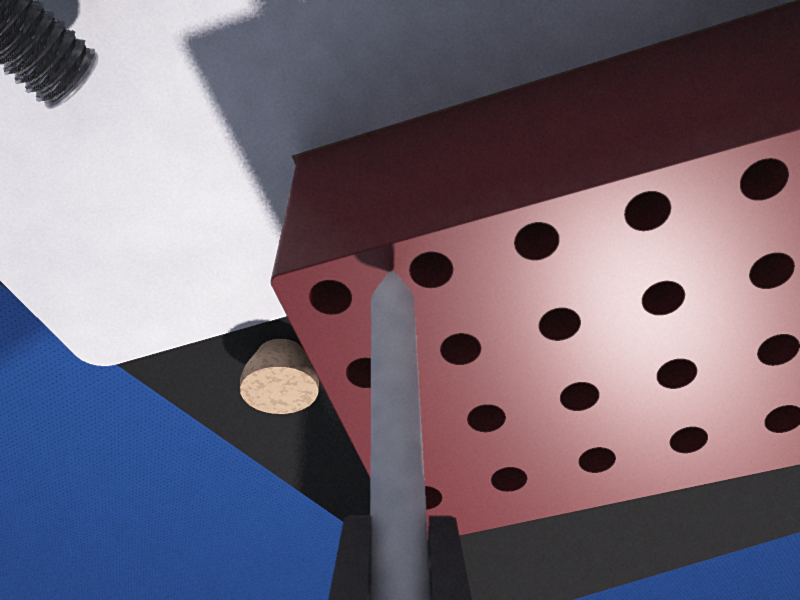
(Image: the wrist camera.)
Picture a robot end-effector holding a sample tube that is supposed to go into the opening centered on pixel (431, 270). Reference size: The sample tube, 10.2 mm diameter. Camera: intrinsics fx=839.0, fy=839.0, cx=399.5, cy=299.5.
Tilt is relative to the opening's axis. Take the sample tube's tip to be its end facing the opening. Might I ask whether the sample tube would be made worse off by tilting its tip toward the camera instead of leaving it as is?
Yes
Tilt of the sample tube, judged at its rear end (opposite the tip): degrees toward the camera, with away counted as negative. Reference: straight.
-5°
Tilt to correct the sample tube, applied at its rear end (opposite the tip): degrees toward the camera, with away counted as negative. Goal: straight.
5°
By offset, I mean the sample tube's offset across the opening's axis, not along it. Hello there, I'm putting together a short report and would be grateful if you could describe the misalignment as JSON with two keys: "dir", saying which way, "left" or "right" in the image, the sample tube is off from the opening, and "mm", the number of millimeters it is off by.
{"dir": "left", "mm": 9.6}
